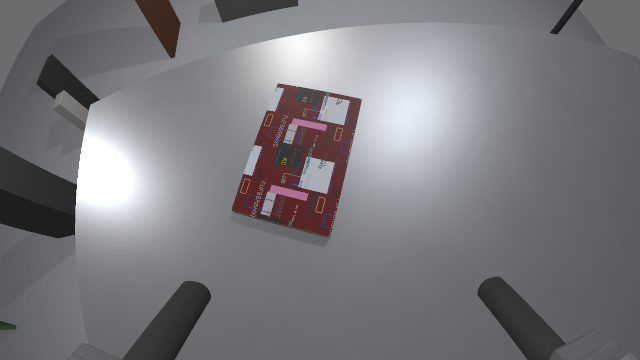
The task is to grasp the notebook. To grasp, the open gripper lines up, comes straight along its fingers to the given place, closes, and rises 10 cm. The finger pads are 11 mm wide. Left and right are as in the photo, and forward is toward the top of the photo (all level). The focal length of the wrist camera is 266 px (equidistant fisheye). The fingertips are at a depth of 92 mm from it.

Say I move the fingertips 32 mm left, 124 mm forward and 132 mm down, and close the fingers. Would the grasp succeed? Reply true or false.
true

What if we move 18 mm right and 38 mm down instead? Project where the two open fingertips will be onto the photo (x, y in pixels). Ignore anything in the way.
(272, 287) and (467, 279)

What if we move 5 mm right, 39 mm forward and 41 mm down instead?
(252, 215) and (441, 215)

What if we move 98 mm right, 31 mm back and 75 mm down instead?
(403, 324) and (524, 301)
